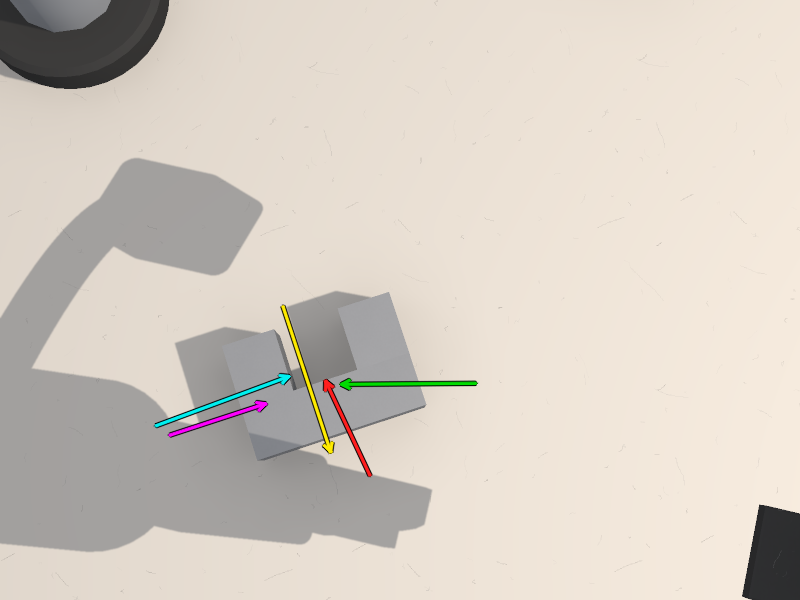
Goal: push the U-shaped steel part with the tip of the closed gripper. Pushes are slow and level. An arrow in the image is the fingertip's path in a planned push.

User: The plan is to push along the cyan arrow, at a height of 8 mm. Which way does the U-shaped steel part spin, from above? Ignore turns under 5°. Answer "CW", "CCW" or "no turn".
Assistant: CW
